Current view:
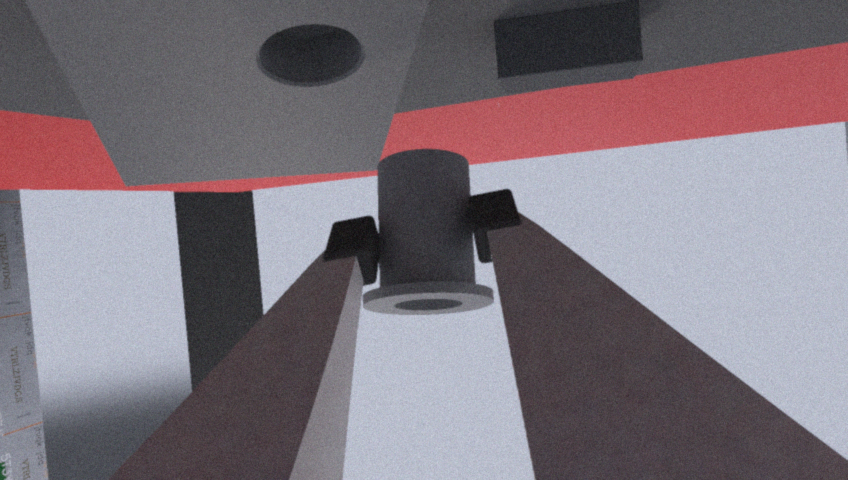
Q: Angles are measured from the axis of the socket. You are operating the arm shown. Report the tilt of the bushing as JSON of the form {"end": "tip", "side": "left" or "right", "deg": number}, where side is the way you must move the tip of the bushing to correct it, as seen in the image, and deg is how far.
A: {"end": "tip", "side": "left", "deg": 7}
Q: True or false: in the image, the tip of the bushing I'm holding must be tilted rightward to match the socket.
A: False
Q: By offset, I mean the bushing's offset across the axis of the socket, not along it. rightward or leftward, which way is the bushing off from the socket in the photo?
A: rightward
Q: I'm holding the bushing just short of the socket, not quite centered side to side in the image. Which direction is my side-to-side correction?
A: Leftward.
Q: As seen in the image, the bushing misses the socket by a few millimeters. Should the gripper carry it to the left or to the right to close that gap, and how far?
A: To the left, 19 mm
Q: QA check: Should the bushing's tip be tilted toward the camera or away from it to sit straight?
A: The tip should be tilted 3° away from the camera.
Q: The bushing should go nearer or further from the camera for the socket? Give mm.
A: Nearer, 6 mm.
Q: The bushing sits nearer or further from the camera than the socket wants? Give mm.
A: Further, 6 mm.
